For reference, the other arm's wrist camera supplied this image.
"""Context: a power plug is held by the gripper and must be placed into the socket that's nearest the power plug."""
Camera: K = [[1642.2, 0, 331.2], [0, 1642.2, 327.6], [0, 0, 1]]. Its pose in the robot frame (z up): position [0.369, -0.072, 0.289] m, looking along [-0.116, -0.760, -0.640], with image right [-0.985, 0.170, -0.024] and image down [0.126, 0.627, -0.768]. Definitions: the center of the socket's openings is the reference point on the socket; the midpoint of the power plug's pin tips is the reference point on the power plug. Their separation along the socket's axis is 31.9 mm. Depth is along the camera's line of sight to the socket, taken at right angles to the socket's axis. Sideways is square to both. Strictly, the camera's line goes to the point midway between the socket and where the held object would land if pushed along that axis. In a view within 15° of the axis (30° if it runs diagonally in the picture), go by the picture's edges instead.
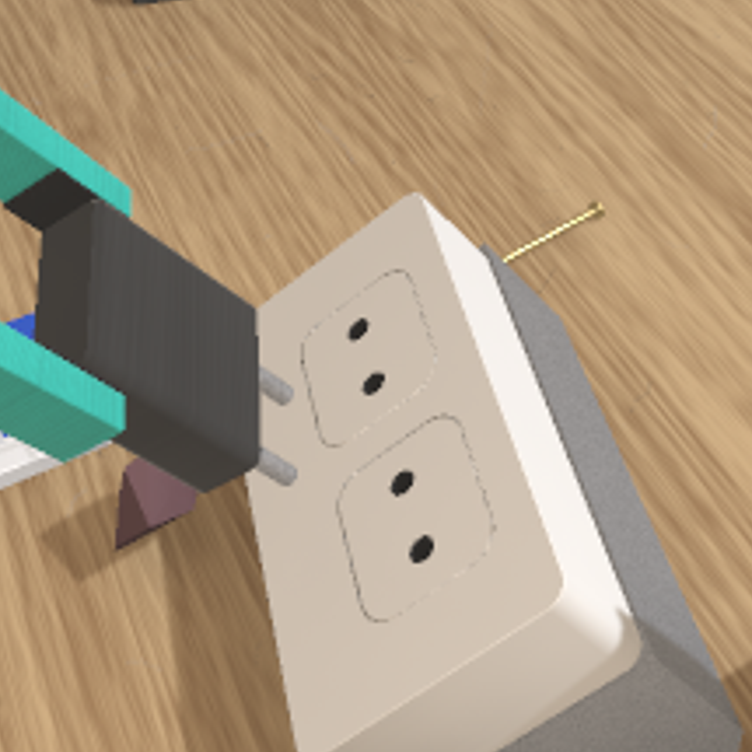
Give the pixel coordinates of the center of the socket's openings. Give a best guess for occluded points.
(411, 515)
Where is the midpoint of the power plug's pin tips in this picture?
(288, 436)
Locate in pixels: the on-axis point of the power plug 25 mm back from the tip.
(202, 381)
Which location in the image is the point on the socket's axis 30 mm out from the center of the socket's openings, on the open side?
(319, 443)
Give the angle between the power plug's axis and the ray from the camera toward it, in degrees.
50
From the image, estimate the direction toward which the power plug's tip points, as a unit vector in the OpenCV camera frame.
[0.63, 0.45, 0.64]
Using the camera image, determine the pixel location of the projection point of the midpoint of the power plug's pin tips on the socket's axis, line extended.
(313, 438)
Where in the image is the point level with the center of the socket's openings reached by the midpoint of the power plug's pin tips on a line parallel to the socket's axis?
(387, 512)
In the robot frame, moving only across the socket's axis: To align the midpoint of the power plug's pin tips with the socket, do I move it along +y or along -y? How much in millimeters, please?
4.9 mm +y
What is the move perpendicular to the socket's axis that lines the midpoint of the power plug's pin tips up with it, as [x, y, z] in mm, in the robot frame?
[-4.2, 4.9, 3.2]
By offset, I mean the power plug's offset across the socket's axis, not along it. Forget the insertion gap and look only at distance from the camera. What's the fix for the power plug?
Move it toward the camera.
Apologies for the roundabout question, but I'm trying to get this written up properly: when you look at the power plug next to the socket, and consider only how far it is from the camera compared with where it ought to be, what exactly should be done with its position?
Move it closer to the camera
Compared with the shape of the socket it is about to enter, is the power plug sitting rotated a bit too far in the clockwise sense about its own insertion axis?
Yes
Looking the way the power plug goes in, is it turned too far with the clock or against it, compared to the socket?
With it
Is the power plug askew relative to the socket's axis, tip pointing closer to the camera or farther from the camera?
Farther
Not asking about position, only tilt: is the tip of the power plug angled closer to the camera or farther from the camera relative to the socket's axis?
Farther
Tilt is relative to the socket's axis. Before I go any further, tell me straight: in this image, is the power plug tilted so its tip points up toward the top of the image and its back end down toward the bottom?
Yes
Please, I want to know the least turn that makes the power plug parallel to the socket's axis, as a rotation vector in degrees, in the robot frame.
[4, -2, -3]
